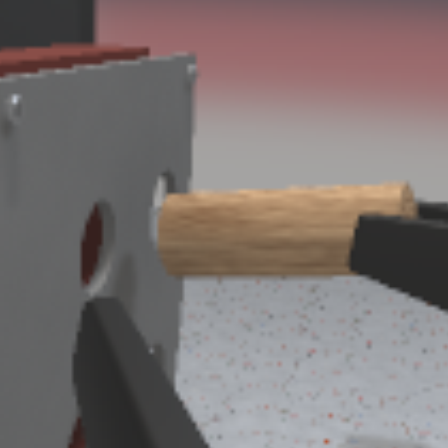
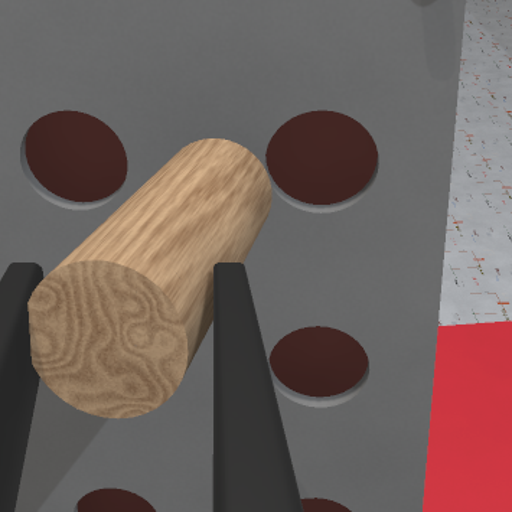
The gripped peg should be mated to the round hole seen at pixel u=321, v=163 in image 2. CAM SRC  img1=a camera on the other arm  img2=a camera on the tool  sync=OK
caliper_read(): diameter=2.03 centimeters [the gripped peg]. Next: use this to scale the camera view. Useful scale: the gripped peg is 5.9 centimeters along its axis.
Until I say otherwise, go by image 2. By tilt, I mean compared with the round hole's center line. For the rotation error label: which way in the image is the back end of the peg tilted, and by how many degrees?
Left, 8°
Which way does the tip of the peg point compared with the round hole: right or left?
Right
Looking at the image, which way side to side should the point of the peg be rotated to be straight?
Left
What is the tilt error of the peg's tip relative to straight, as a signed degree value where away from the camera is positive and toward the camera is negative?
+9°
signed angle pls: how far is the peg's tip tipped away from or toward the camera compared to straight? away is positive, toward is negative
+9°
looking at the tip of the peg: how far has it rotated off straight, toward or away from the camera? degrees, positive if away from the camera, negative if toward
+9°
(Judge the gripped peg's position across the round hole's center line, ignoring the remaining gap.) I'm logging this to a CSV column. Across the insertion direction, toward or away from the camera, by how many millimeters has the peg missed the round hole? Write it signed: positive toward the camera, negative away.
-3.6
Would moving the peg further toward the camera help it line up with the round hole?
Yes
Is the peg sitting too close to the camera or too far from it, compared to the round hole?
Too far
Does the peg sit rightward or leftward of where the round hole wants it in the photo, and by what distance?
Leftward, 18.6 mm
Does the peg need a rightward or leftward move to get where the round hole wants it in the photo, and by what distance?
Rightward, 18.6 mm
